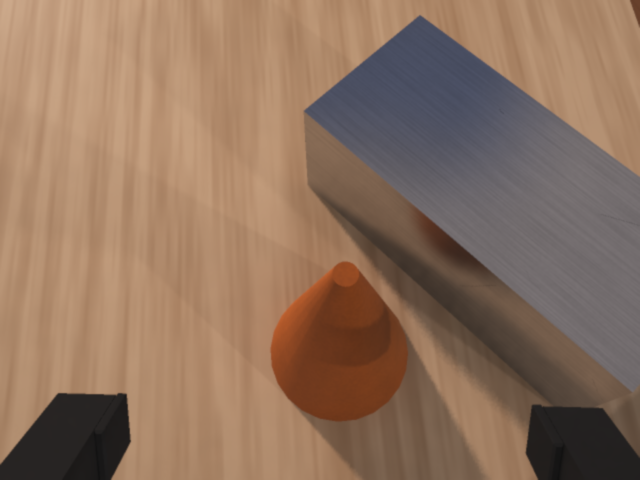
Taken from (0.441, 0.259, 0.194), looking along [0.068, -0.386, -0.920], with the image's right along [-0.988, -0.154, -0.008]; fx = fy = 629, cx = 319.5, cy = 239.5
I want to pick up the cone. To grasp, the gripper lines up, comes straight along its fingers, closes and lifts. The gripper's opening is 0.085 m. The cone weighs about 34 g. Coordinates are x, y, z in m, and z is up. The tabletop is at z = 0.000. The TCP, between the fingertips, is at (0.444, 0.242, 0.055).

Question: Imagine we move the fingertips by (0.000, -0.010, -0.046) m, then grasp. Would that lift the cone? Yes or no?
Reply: No
